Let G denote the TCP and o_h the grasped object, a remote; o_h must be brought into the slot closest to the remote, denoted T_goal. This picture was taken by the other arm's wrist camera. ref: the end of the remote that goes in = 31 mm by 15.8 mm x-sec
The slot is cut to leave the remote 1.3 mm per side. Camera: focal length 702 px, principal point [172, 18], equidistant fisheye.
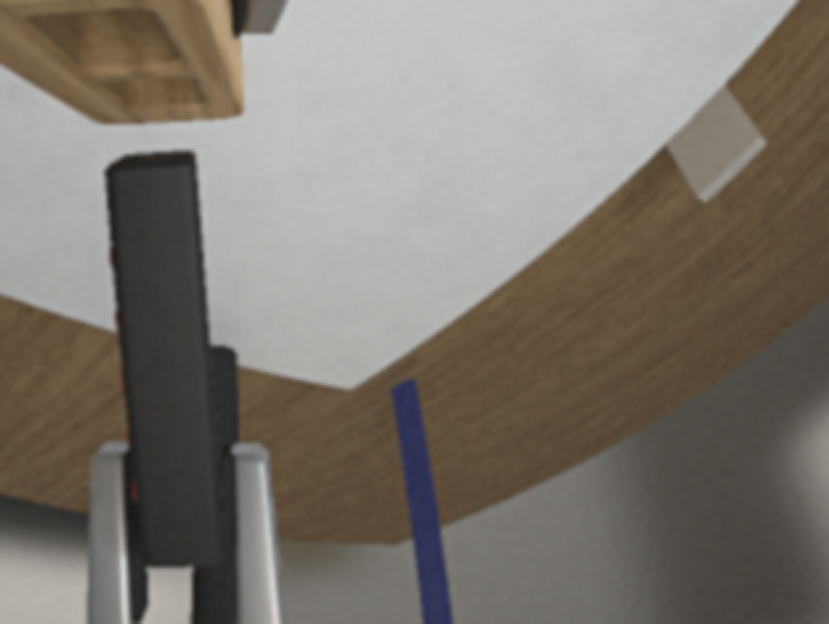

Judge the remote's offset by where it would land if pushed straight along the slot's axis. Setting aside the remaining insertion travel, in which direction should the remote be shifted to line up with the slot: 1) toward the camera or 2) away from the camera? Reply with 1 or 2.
2
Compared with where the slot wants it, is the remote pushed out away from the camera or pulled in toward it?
Pulled in
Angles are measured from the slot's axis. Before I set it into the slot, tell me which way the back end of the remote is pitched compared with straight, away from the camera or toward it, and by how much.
Away from the camera by 9.9°
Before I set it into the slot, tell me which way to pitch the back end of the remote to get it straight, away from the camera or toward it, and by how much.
Toward the camera by 9.9°
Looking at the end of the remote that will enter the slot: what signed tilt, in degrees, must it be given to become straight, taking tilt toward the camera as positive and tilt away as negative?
-9.9°
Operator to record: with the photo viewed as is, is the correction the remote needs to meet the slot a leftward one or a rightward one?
Rightward
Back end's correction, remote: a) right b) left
b
